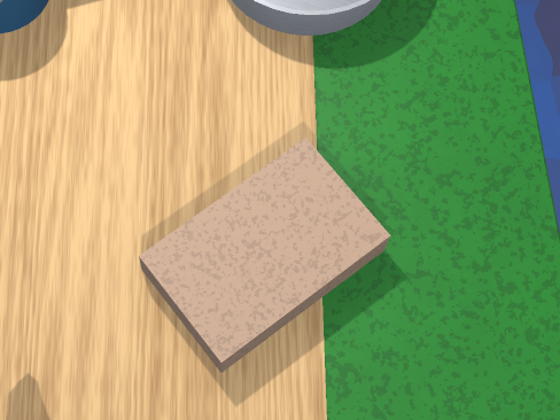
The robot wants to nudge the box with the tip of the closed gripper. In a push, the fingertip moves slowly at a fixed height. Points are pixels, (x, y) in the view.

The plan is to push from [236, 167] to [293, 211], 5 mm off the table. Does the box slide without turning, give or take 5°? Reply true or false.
false
